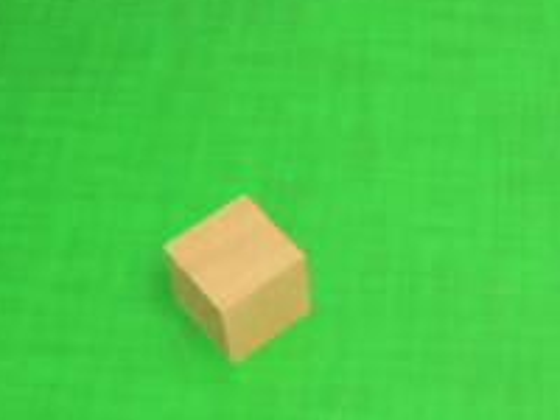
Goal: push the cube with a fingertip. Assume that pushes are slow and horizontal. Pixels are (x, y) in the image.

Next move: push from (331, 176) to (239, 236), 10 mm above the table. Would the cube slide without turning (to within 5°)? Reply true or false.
false
